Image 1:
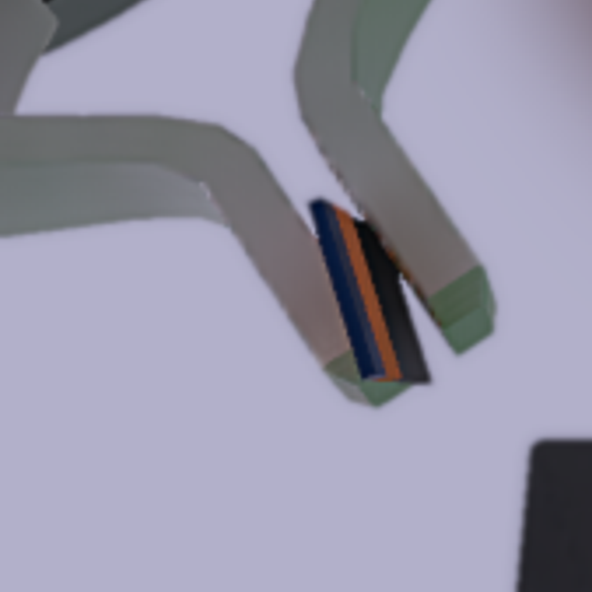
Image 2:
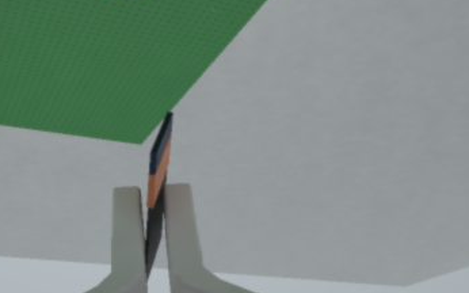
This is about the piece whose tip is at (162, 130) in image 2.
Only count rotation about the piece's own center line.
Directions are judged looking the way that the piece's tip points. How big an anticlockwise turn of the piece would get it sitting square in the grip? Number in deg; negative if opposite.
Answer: -16
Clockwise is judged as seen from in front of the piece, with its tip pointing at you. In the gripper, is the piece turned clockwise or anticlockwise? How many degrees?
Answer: clockwise, 16°
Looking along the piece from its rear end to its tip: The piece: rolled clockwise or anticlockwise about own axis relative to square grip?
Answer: anticlockwise
